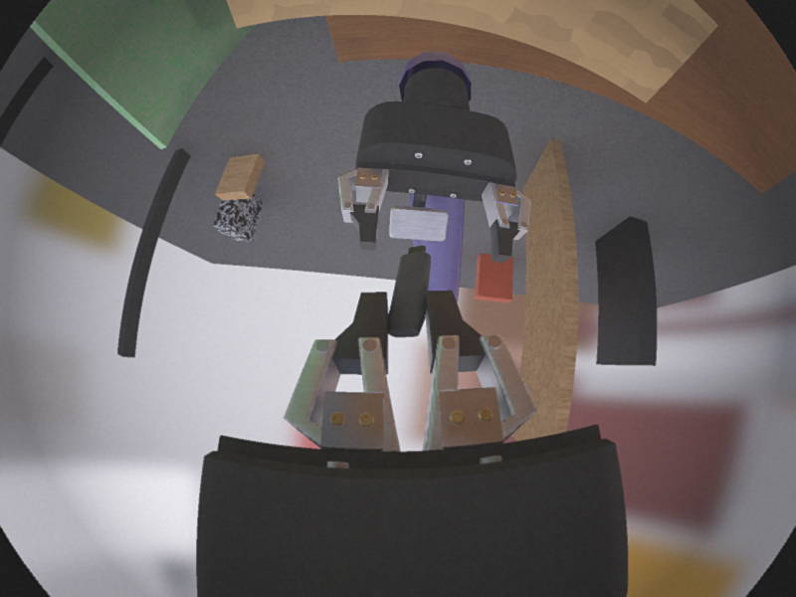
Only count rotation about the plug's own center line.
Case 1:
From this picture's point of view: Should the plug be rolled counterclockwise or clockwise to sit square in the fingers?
Clockwise
